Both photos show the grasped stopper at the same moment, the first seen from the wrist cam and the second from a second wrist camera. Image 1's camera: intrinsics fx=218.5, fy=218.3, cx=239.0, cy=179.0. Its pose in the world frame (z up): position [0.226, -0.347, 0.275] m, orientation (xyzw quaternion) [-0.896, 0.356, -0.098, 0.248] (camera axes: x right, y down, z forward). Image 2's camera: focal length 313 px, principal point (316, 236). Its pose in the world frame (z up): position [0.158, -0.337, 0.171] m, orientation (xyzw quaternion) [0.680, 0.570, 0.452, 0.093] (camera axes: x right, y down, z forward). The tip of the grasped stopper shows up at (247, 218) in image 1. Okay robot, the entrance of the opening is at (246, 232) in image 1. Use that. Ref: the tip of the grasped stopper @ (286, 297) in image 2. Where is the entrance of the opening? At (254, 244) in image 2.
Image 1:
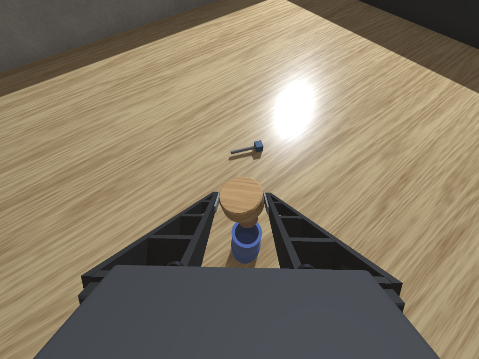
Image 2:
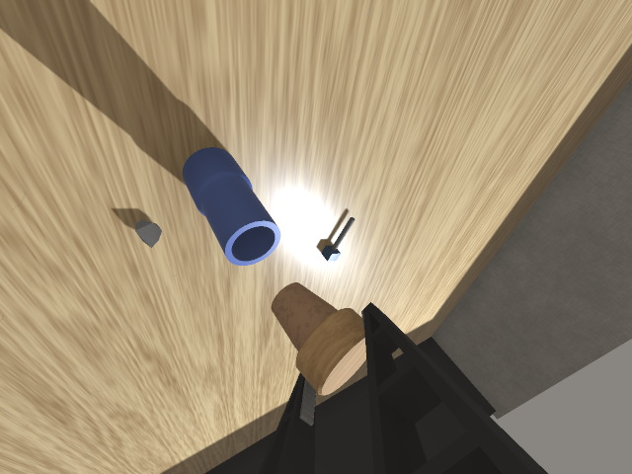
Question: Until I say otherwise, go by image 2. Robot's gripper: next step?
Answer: Tilt the grasped stopper's back end 11° to the left, pivoting on its tip. Then push it straight in.
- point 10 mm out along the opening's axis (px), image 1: (247, 229)
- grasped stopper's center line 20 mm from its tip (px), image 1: (244, 207)
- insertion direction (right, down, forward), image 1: [0.00, 0.51, 0.86]
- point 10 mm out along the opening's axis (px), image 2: (262, 258)
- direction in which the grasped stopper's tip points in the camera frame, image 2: [-0.66, -0.53, 0.54]
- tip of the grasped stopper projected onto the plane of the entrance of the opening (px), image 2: (254, 244)
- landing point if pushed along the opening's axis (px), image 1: (246, 231)
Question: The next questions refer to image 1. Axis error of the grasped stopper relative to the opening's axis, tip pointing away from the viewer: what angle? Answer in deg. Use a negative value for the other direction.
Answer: -4
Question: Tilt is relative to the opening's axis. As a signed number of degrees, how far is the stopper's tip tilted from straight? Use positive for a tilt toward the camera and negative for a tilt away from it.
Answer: +4°
